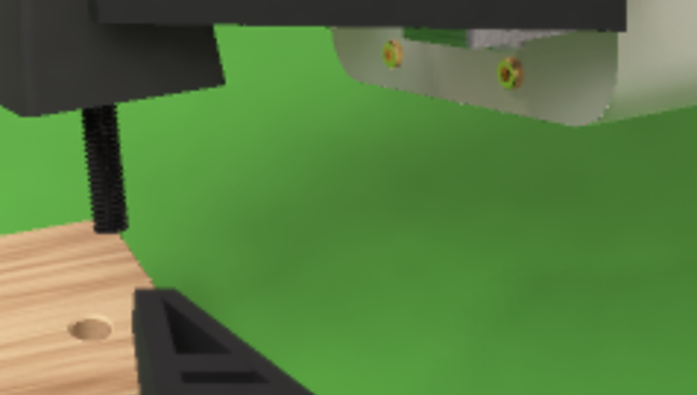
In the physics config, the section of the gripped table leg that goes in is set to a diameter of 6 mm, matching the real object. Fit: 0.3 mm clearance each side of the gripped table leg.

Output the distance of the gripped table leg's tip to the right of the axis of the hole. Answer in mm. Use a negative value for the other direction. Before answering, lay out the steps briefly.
Bottom at (111, 229), hole at (91, 327)
Gap along the axis ≈ 16.8 mm
Pushed straight in, it lands at (111, 315)
Its miss has a component of 19.6 px right
Scale that way ≈ 6.05 px/mm
Offset = 19.6 / 6.05 = 3.2 mm
=> 3.2
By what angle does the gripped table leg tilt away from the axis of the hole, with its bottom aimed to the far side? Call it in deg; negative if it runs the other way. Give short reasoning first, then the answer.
If it were straight, the gripped table leg would be seen about 59° from end-on
It's seen about 75° from end-on
Its back end leans 75 - 59 = 16° to the far side, so its bottom points to the near side
=> -16
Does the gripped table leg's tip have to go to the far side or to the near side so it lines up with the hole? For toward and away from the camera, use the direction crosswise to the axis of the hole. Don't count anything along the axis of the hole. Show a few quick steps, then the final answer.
Bottom at (111, 229), hole at (91, 327)
Gap along the axis ≈ 16.8 mm
Pushed straight in, it lands at (111, 315)
Its miss has a component of 11.8 px to the far side
Scale that way ≈ 3.44 px/mm
Offset = 11.8 / 3.44 = 3.4 mm
=> near side
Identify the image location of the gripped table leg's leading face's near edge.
(110, 234)
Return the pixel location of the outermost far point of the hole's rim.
(91, 316)
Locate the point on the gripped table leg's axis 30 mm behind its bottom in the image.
(91, 43)
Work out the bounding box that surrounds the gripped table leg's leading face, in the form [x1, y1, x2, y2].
[93, 224, 129, 234]
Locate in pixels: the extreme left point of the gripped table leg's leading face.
(93, 231)
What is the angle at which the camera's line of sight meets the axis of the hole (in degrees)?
55 deg
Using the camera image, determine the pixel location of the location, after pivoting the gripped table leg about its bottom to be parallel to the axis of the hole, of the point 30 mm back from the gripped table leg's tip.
(111, 56)
